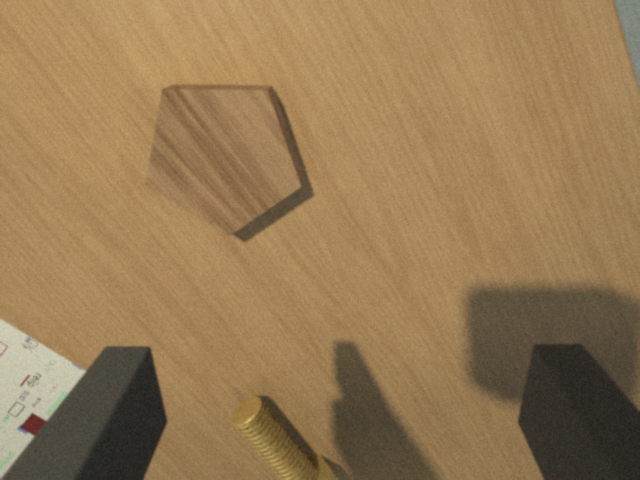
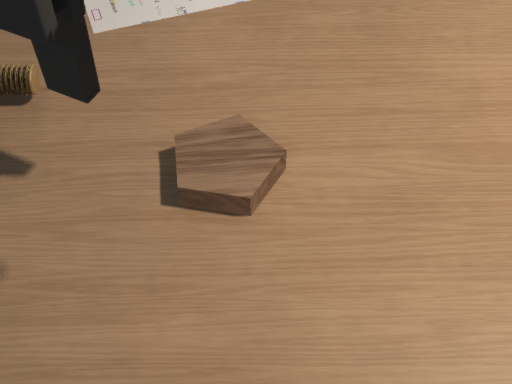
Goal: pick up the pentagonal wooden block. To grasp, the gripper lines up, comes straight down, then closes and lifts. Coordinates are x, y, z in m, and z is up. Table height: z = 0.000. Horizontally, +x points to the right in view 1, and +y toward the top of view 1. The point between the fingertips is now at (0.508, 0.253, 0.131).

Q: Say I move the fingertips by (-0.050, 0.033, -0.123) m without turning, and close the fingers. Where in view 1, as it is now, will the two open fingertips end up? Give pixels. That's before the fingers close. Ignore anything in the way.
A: (129, 112) and (304, 108)

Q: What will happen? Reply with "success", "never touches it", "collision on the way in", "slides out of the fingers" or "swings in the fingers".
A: success

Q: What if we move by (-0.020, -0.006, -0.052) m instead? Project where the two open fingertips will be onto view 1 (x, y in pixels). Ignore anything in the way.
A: (156, 279) and (392, 276)

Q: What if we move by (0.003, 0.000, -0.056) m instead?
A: (230, 259) and (467, 256)

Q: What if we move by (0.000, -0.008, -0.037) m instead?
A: (208, 313) and (469, 311)

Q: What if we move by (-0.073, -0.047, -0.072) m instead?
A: (55, 343) and (239, 342)

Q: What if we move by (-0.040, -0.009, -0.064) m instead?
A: (108, 269) and (325, 266)
